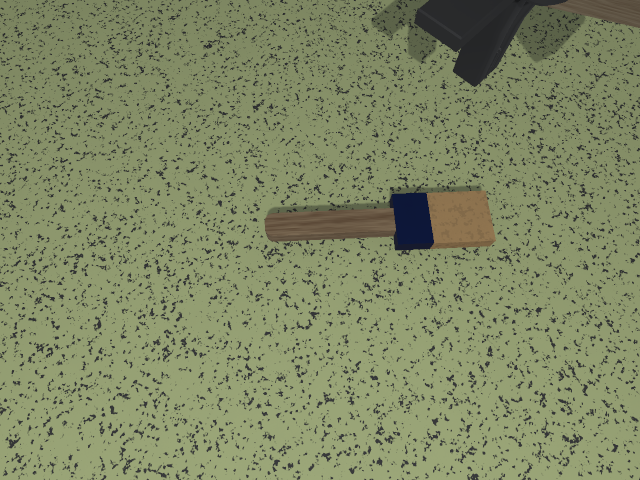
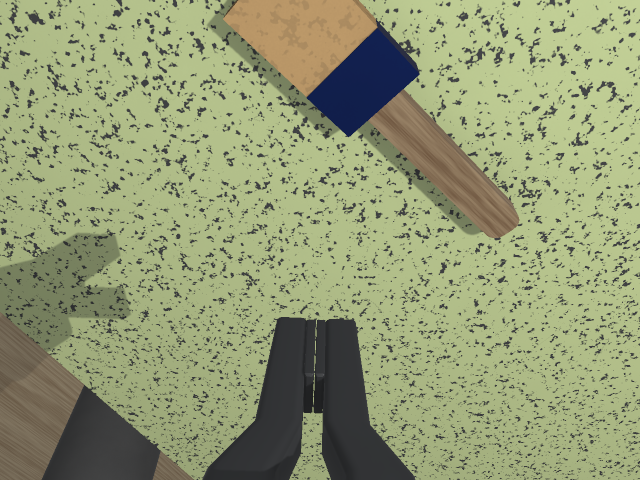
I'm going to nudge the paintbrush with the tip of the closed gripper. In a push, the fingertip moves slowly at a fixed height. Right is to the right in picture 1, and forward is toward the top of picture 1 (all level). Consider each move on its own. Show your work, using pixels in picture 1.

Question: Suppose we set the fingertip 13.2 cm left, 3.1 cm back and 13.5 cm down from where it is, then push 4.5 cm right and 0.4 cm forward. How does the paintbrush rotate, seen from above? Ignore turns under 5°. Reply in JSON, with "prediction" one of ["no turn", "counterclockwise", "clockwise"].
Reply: Center of mass: (395, 222)
Path: (235, 236) to (297, 231)
Looking along the push, its line passes 0.1 cm right of the center of mass.
That leaves almost no lever to turn it.
Answer: {"prediction": "no turn"}

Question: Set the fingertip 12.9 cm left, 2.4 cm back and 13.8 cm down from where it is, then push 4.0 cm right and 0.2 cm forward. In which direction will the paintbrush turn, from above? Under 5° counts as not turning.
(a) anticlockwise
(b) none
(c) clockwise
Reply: Center of mass: (395, 222)
Path: (240, 229) to (294, 226)
The line of the push goes through the center of mass.
That leaves almost no lever to turn it.
Answer: b

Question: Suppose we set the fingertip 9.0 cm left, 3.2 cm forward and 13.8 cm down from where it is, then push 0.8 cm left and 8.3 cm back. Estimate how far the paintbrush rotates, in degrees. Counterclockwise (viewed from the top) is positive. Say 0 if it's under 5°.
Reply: Center of mass: (395, 222)
Path: (295, 163) to (281, 263)
Looking along the push, its line passes 8.0 cm right of the center of mass.
Pushing on the right turns it counterclockwise.
Answer: 23

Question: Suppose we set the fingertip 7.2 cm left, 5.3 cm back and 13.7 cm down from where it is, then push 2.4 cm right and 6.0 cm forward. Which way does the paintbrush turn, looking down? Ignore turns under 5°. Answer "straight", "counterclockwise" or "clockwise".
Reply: Center of mass: (395, 222)
Path: (317, 265) to (349, 190)
Looking along the push, its line passes 4.1 cm left of the center of mass.
Pushing on the left turns it clockwise.
Answer: clockwise

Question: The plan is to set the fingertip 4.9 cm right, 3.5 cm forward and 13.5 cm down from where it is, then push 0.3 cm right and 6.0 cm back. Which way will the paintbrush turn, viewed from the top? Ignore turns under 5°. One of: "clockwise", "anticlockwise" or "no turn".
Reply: Center of mass: (395, 222)
Path: (472, 158) to (486, 229)
Looking along the push, its line passes 6.6 cm left of the center of mass.
Pushing on the left turns it clockwise.
Answer: clockwise

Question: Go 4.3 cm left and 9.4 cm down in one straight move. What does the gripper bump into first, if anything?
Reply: Path of the gripper's tip: (475, 68) to (362, 171)
Height above the table: 14.3 cm to 4.9 cm
Nothing is in the way.
Answer: Nothing

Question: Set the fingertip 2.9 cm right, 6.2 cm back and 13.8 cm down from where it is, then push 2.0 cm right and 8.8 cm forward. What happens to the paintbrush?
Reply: Center of mass: (395, 222)
Path: (460, 278) to (473, 169)
Looking along the push, its line passes 5.2 cm right of the center of mass.
Pushing on the right turns it counterclockwise.
Answer: It slides, and turns counterclockwise by about 35° (seen from above).

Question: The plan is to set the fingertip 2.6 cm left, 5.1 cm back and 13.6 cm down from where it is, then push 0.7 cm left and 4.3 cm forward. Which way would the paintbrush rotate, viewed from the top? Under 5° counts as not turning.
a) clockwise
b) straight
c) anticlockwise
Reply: Center of mass: (395, 222)
Path: (383, 262) to (370, 207)
Looking along the push, its line passes 1.7 cm left of the center of mass.
Pushing on the left turns it clockwise.
Answer: a
